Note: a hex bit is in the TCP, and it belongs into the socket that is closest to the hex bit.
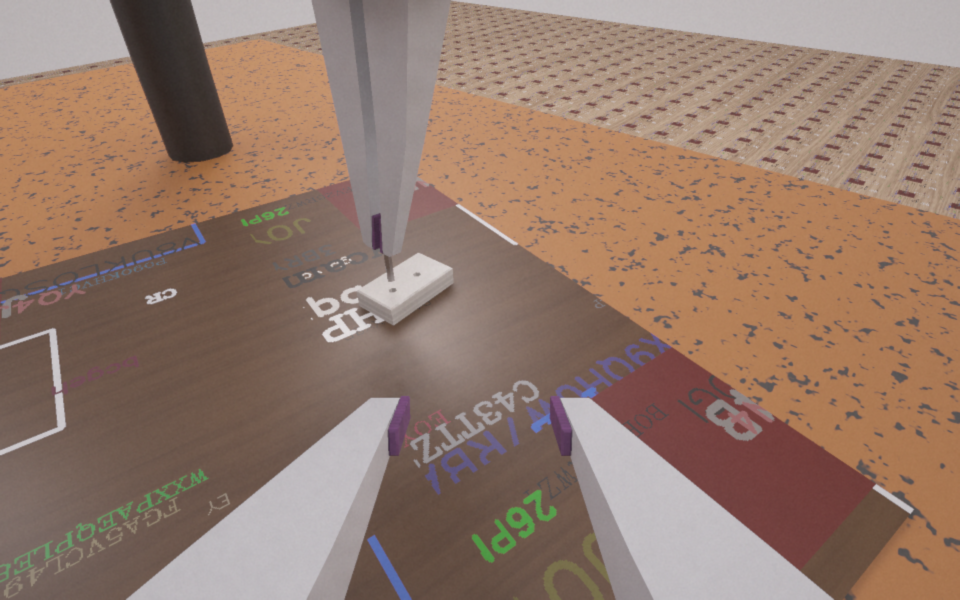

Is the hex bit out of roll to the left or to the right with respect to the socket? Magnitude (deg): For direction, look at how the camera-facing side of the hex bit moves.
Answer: Hard to tell from this view: probably between 30 degrees left and 21 degrees right. A closer look or another angle would help.
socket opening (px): [392, 290]
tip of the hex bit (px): [391, 280]
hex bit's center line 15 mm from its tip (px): [387, 257]
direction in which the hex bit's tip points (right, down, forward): [0.01, 0.79, 0.61]

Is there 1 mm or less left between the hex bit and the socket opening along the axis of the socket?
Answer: no
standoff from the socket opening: 6.2 mm
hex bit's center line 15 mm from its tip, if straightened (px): [387, 257]
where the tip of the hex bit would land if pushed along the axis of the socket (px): [392, 289]
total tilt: 0 degrees
